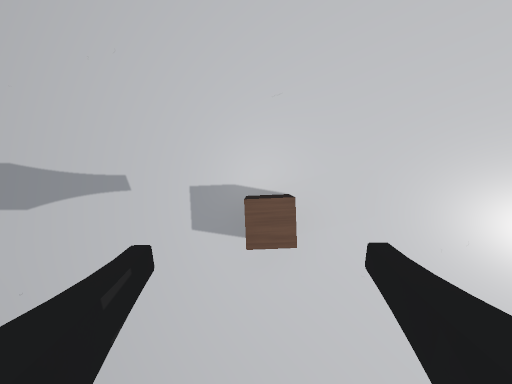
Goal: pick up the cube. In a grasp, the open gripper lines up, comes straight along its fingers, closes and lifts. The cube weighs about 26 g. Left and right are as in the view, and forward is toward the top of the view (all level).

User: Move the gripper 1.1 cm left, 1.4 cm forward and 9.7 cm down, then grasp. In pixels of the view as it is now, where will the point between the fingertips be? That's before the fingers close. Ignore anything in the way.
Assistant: (244, 199)

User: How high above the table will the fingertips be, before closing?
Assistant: 1.6 cm

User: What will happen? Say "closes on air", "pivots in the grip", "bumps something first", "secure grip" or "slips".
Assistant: secure grip

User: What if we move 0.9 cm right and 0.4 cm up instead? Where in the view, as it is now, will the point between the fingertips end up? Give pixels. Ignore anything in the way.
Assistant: (282, 258)

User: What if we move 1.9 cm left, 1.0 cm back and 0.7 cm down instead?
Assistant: (213, 273)
